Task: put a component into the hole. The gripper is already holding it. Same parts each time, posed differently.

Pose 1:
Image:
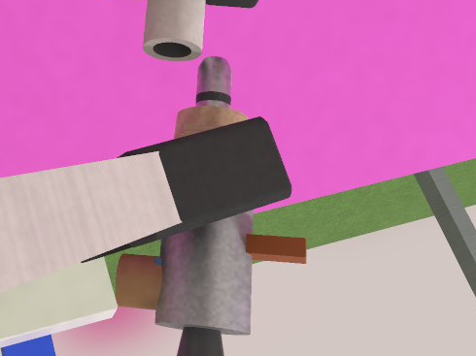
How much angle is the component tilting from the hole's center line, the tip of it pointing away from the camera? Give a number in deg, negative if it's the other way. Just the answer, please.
0
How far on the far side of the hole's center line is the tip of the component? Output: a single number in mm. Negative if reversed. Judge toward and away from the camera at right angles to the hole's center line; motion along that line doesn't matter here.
2
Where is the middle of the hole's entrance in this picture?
[172, 50]

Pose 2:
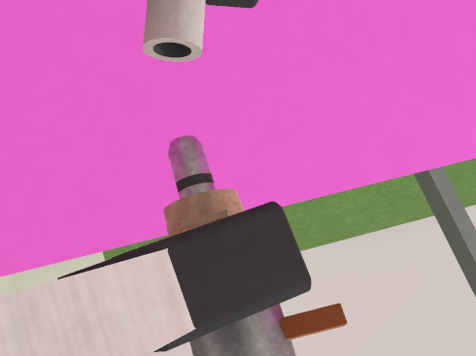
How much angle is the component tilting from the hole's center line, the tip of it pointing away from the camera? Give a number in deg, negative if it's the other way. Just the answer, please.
1
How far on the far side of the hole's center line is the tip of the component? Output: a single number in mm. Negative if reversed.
0
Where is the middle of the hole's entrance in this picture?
[172, 50]

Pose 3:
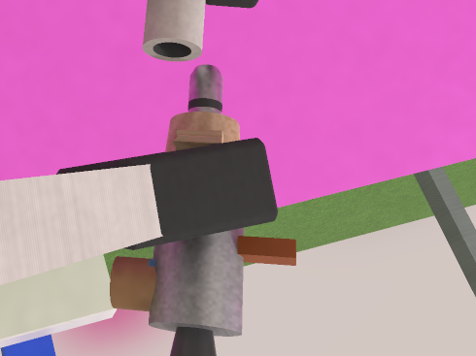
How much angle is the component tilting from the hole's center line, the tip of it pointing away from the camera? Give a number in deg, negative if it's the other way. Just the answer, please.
2
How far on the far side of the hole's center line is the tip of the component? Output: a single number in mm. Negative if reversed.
5
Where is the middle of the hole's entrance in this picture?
[172, 50]

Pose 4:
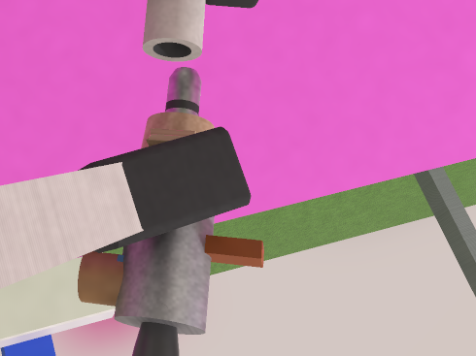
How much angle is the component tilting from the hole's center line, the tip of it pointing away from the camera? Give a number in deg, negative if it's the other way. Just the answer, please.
3
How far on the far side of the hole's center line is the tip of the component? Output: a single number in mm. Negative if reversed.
6
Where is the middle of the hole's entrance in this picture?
[172, 50]

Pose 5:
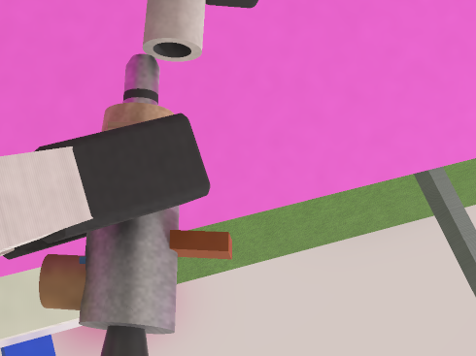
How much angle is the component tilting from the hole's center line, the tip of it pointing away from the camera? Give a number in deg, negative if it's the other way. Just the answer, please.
2
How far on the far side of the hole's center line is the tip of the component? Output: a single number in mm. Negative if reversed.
1
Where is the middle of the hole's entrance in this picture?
[172, 50]

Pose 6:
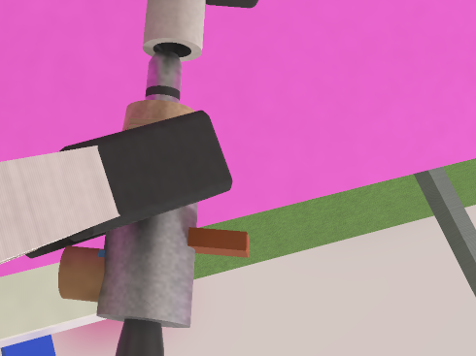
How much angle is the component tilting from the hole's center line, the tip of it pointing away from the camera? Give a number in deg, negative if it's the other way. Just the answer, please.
0
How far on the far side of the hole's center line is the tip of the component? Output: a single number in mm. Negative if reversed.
2
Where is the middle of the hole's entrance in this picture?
[172, 50]

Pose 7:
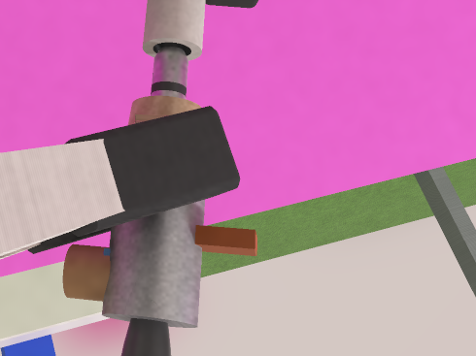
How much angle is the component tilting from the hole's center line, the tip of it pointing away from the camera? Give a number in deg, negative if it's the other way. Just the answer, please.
0
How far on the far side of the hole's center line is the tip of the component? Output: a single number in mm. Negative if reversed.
0
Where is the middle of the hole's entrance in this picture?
[172, 50]

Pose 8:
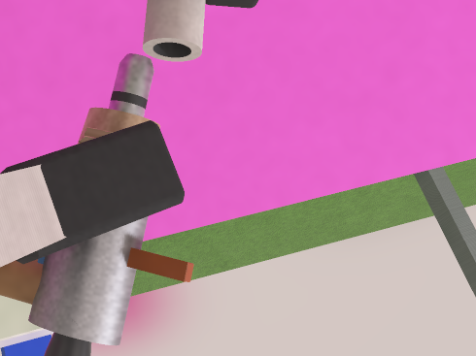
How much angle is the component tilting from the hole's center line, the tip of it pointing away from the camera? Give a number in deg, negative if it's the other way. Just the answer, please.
-9
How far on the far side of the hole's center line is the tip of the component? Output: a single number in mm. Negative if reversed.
-3
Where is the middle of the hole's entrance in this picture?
[172, 50]
